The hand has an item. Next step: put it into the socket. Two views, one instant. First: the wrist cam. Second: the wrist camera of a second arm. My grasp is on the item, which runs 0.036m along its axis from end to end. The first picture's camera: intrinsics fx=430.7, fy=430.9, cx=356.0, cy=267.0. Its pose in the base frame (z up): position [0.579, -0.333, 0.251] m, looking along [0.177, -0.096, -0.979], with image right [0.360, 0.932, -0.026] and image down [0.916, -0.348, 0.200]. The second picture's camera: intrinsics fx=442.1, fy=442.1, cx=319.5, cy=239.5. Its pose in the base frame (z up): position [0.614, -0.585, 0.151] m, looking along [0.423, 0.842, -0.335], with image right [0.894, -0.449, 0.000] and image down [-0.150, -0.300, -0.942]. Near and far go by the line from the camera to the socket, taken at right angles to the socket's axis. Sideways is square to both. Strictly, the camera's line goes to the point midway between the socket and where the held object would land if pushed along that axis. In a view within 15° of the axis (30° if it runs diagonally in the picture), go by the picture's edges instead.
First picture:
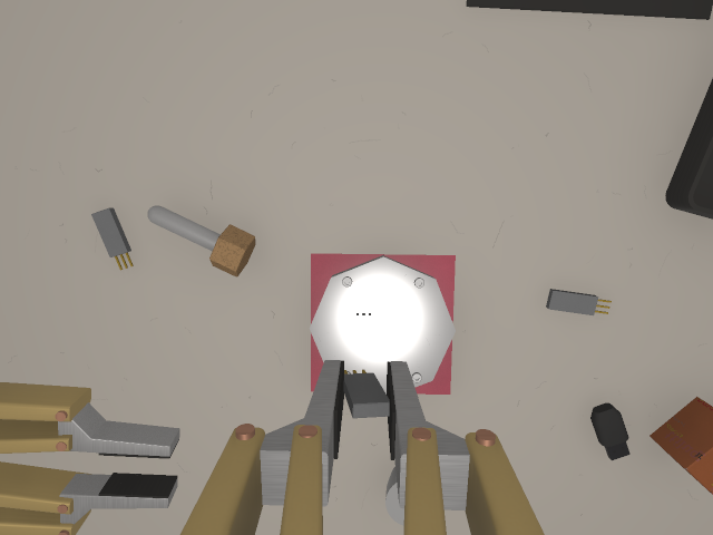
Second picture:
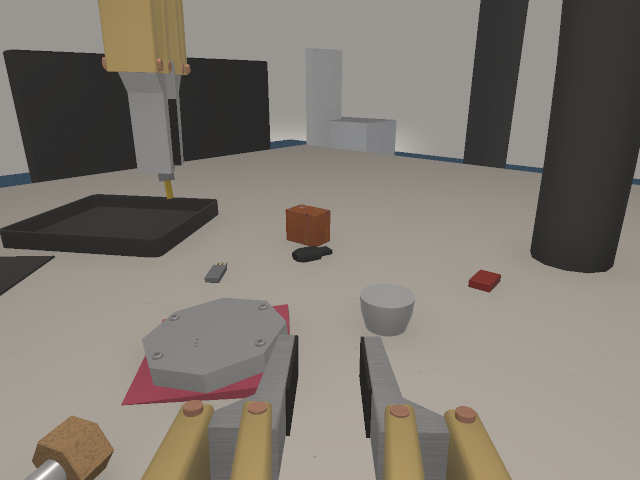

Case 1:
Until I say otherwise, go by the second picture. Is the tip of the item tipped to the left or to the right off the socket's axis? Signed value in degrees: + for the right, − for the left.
-1.7

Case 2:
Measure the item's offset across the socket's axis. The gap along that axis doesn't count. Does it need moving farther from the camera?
Yes.

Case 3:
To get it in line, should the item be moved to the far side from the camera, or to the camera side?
To the far side from the camera, 3.6 mm.
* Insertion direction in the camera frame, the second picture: [0.09, 0.94, 0.34]
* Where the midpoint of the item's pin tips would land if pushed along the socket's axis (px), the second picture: (201, 344)

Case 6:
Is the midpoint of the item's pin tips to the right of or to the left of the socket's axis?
Right

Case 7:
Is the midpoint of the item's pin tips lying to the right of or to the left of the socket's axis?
Right

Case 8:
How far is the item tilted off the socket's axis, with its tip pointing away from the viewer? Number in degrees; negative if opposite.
-10.2

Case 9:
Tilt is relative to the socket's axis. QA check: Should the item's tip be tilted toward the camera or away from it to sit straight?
The tip should be tilted 10.2° away from the camera.
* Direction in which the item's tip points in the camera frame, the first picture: [-0.15, -0.09, 0.98]
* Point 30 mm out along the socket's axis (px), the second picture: (185, 294)
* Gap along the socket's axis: 83.7 mm
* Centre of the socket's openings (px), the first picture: (363, 314)
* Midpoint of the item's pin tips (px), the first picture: (354, 371)
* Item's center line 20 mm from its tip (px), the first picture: (363, 390)
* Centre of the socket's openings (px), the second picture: (196, 342)
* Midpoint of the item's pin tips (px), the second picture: (170, 198)
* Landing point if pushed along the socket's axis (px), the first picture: (358, 320)
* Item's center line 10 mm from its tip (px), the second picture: (166, 178)
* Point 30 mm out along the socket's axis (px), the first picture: (363, 327)

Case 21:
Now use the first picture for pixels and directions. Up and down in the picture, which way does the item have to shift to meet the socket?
Up

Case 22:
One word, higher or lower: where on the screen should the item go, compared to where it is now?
higher
